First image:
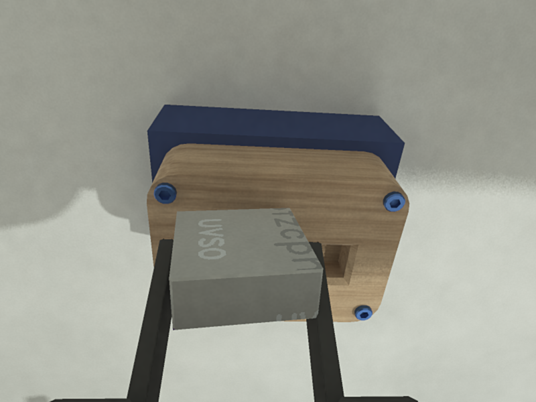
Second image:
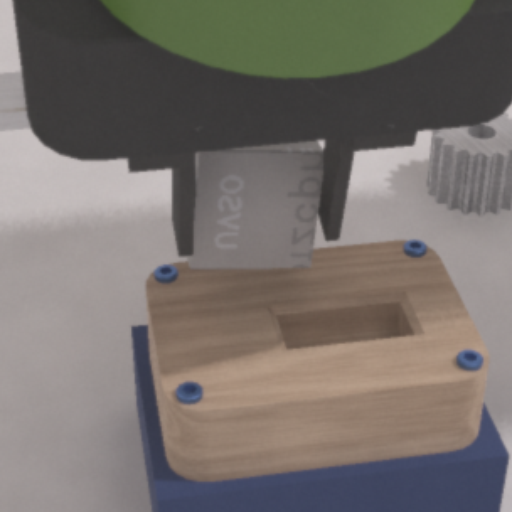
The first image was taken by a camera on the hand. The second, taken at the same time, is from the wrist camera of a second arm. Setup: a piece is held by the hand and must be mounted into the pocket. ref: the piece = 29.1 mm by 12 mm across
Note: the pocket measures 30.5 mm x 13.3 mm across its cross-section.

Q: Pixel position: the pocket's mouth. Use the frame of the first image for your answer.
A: (300, 264)
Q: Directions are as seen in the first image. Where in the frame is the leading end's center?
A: (234, 229)
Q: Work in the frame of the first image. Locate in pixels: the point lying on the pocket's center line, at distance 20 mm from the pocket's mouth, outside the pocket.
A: (309, 313)
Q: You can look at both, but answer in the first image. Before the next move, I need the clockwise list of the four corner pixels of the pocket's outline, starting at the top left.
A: (252, 246), (352, 248), (344, 281), (250, 279)
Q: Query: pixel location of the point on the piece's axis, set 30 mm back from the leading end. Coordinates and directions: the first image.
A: (248, 299)
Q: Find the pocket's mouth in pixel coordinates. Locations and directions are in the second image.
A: (345, 319)
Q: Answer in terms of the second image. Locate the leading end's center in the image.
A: (246, 258)
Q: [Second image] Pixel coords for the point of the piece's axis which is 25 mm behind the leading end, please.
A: (256, 162)
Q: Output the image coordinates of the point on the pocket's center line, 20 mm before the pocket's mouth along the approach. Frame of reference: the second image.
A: (349, 250)
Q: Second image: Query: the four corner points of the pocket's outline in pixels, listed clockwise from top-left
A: (276, 309), (400, 296), (415, 330), (287, 344)
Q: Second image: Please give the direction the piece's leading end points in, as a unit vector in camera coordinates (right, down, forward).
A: [-0.09, 0.89, 0.45]
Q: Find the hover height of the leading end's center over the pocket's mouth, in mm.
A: 8 mm
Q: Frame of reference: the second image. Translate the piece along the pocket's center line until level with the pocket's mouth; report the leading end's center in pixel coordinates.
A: (246, 283)
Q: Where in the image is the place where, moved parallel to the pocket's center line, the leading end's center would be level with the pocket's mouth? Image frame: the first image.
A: (235, 214)
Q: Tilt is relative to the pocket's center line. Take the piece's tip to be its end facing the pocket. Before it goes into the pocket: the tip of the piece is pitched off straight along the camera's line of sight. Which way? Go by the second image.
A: Toward the lens
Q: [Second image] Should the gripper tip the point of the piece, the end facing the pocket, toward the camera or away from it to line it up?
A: Away from it
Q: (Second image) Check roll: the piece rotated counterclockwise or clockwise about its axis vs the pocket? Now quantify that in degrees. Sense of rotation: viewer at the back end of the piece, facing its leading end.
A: counterclockwise, 0.6°
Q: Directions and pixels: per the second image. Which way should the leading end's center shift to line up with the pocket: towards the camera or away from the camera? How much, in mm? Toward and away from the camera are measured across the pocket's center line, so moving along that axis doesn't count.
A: towards, 13 mm
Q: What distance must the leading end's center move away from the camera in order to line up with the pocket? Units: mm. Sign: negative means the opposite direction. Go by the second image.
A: -13
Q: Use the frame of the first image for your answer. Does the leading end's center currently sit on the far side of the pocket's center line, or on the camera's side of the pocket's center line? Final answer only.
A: camera's side
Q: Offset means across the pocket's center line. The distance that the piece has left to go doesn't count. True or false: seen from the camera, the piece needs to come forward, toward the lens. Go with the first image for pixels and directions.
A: False
